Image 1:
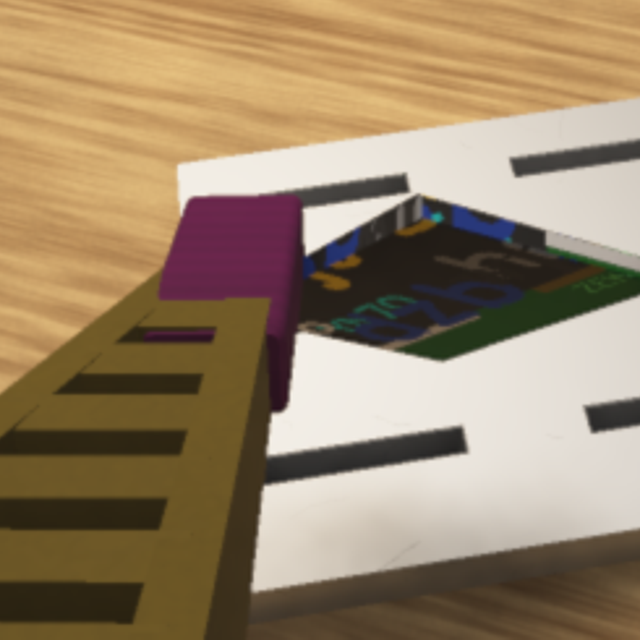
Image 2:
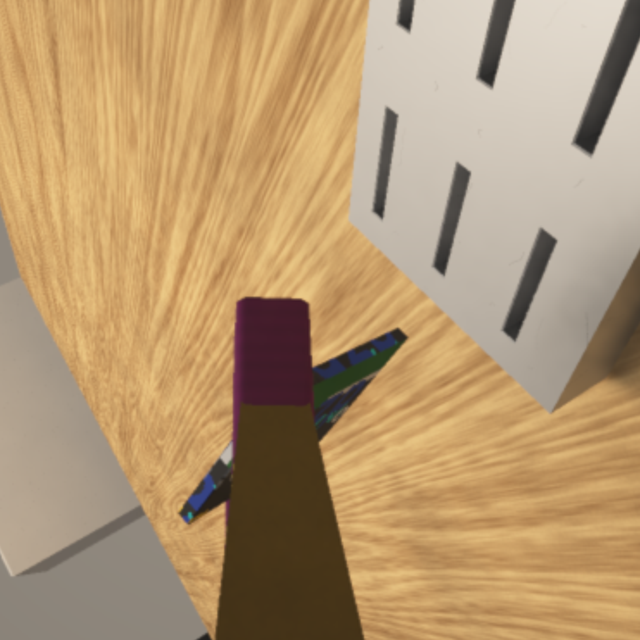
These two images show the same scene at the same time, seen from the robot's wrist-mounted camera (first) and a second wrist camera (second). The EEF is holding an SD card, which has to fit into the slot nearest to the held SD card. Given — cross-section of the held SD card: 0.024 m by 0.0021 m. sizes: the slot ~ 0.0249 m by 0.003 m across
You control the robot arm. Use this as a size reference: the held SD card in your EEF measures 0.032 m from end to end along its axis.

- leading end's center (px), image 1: [340, 330]
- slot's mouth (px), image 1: [363, 455]
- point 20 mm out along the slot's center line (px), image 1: [360, 389]
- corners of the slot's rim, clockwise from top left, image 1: [260, 458], [461, 426], [467, 451], [263, 484]
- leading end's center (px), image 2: [357, 387]
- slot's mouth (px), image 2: [526, 290]
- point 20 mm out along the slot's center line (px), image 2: [431, 343]
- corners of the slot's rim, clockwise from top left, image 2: [540, 228], [556, 240], [514, 342], [501, 331]
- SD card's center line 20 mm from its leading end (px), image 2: [283, 429]
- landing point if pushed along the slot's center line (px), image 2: [521, 294]
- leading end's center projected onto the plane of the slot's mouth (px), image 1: [350, 452]
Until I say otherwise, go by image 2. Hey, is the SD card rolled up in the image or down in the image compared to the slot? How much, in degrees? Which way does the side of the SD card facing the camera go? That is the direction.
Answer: 9° down
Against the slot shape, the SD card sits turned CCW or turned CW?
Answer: CW
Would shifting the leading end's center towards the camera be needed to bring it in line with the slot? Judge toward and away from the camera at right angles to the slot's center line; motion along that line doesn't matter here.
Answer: yes
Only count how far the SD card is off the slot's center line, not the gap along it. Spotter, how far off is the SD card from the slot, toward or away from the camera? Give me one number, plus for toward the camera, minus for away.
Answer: -1.6 mm
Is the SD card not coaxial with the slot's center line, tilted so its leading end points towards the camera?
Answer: no
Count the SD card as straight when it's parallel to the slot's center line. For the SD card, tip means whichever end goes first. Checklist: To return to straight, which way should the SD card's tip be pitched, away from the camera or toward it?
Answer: The tip should be pitched 34° toward the camera.
